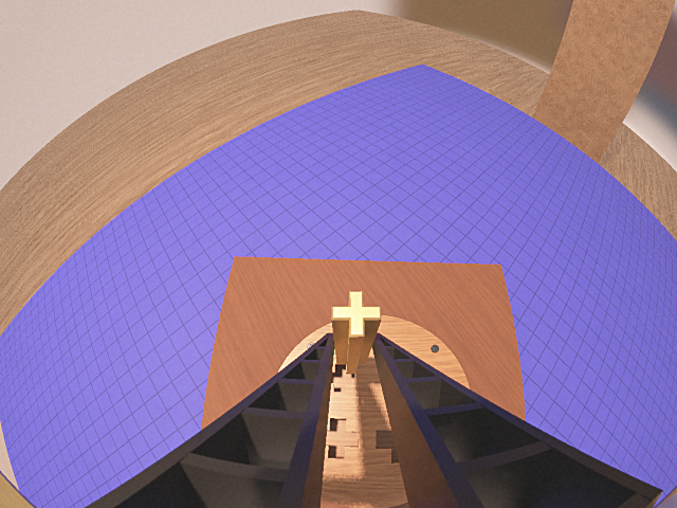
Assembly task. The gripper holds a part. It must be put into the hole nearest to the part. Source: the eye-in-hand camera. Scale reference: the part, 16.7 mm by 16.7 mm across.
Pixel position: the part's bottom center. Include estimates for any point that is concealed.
(351, 359)
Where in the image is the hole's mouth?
(340, 377)
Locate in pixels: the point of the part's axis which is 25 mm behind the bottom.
(352, 349)
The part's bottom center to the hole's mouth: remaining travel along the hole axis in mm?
Can't tell exactly from nearly end-on: roughly 8 to 28 mm. A side view would help.
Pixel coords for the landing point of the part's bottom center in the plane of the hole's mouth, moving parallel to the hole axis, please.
(350, 366)
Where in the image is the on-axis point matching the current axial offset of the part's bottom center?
(338, 372)
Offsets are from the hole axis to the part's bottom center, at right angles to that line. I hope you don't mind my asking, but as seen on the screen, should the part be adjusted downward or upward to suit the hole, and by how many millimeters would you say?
Downward, 7 mm
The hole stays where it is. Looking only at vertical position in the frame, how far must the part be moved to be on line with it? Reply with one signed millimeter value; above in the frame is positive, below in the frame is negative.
-7 mm
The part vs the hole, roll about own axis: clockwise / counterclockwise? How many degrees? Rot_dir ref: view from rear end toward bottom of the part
2° counterclockwise
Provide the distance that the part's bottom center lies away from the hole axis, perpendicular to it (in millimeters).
10
